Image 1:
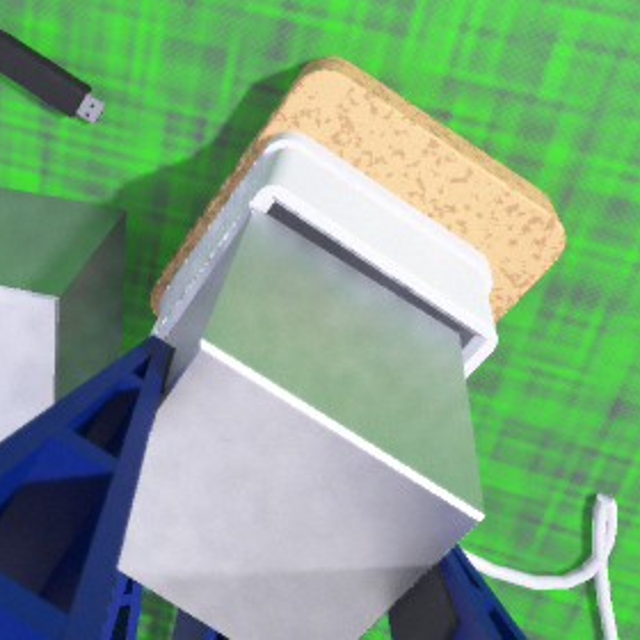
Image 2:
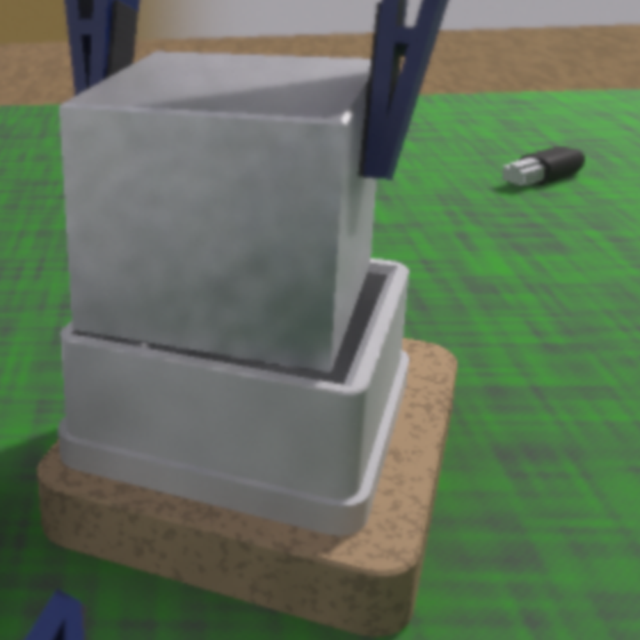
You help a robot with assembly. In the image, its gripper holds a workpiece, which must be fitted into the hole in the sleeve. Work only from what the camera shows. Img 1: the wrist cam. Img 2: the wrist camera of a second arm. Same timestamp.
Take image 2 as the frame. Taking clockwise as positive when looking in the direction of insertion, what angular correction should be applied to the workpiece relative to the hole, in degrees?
1.9°
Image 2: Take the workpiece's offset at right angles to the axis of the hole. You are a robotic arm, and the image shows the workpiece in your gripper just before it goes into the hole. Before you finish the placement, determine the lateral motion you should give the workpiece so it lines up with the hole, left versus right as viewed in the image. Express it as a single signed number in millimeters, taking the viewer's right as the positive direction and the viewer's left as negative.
+3.2 mm
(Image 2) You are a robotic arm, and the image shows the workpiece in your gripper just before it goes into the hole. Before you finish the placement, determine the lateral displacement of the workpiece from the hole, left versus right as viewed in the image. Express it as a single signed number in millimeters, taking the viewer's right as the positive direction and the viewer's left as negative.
-3.2 mm
